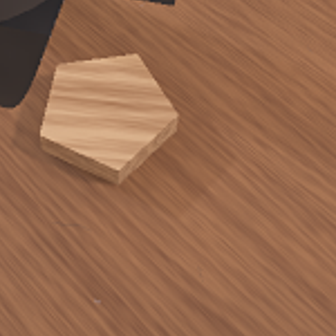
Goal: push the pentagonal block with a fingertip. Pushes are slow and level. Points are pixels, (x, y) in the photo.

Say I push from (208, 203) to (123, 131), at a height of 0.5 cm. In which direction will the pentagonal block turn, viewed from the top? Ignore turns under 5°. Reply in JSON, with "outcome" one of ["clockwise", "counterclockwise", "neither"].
{"outcome": "neither"}
